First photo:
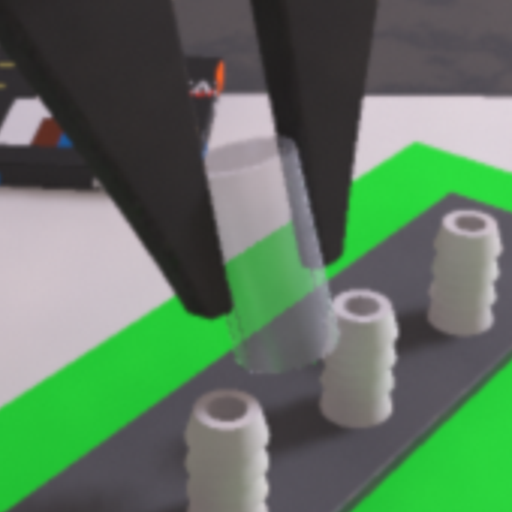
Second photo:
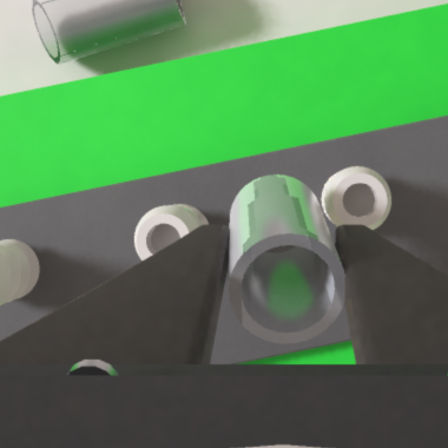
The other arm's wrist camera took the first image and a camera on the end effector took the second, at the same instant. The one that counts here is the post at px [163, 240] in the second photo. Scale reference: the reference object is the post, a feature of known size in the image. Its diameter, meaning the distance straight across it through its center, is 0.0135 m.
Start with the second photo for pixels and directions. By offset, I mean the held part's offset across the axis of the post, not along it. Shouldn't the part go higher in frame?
No

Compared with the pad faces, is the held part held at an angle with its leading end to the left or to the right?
Left

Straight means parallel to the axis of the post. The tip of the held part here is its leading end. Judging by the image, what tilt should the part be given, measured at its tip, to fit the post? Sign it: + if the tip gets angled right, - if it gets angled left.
4°

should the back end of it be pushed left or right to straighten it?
left

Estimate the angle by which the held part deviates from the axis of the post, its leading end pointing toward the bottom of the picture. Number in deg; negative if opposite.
-16

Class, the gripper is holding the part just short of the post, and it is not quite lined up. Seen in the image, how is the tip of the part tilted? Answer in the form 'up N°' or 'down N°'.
up 16°
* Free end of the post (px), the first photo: [361, 305]
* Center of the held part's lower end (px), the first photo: [288, 348]
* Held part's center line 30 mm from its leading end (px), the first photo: [246, 180]
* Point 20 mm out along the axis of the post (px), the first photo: [368, 206]
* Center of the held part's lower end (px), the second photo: [275, 218]
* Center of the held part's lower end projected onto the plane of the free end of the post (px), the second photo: [275, 218]
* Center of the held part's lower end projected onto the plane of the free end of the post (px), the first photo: [288, 361]

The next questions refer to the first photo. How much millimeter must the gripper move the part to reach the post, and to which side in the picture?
12.4 mm to the right

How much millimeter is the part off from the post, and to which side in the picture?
12.4 mm to the left
